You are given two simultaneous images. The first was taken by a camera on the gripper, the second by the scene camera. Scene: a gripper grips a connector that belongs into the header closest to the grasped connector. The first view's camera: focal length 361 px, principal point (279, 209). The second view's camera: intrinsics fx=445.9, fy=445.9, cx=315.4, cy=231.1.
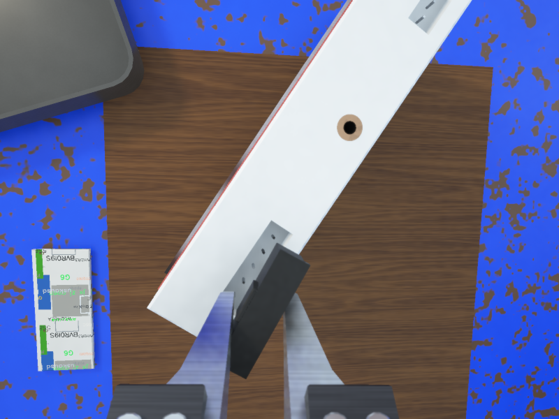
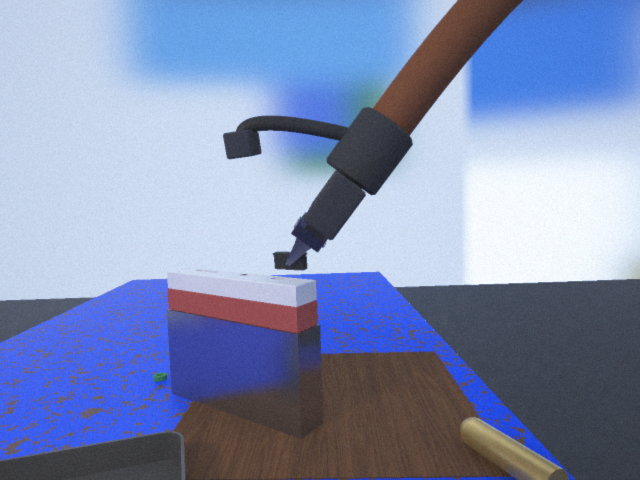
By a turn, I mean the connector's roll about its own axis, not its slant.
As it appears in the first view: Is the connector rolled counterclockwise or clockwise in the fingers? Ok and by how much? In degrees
28 deg clockwise
